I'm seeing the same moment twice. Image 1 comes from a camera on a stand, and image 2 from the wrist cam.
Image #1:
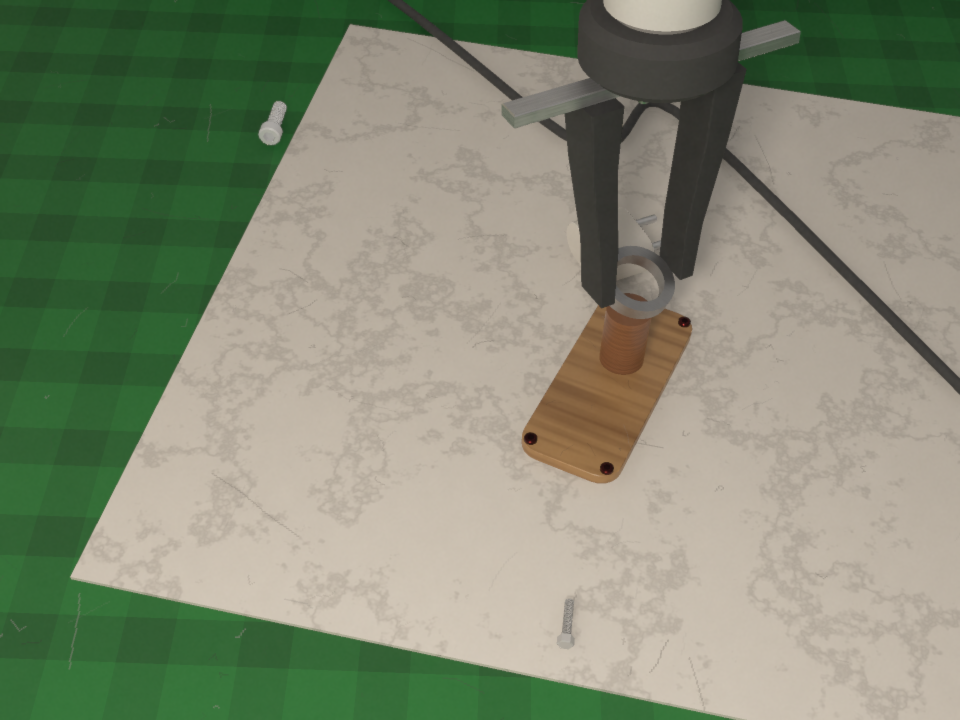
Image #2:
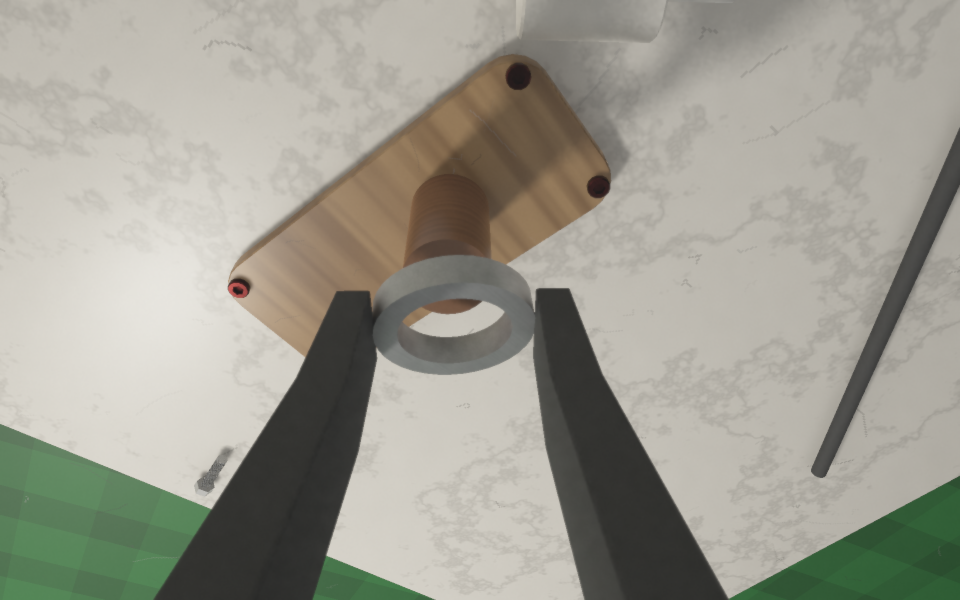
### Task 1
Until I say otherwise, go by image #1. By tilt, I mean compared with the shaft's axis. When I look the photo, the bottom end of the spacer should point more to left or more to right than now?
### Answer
right
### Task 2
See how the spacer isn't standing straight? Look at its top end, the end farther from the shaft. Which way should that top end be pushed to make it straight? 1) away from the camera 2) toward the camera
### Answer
1
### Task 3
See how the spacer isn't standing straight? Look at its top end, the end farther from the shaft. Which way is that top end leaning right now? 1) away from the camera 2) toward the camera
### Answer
2
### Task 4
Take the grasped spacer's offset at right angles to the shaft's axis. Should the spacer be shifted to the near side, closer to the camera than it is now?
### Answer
Yes
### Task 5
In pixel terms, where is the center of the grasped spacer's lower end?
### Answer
(633, 286)
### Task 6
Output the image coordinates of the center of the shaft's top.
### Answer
(629, 309)
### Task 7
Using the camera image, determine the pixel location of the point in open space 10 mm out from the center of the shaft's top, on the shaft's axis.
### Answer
(631, 294)
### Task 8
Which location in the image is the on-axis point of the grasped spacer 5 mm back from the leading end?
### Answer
(637, 280)
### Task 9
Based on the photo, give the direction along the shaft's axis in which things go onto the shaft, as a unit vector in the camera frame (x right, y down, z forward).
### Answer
[-0.03, 0.67, 0.74]
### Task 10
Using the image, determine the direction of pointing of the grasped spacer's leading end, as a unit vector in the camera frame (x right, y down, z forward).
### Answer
[-0.23, 0.47, 0.85]
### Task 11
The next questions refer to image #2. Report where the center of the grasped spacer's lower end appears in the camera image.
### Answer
(452, 305)
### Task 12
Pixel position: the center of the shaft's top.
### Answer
(447, 278)
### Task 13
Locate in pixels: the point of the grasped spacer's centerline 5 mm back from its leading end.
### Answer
(454, 324)
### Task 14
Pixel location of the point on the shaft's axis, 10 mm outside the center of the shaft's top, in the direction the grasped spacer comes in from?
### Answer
(446, 303)
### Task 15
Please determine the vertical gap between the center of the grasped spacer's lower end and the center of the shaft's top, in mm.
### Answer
13
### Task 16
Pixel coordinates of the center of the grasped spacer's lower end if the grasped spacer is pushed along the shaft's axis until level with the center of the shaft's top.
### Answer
(453, 272)
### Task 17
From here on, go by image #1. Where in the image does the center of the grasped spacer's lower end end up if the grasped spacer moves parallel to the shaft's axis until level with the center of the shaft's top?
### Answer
(630, 306)
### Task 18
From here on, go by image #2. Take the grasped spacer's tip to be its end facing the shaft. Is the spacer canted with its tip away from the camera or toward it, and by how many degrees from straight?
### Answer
Tip toward the camera, 17°
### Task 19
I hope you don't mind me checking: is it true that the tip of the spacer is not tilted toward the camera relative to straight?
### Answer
No
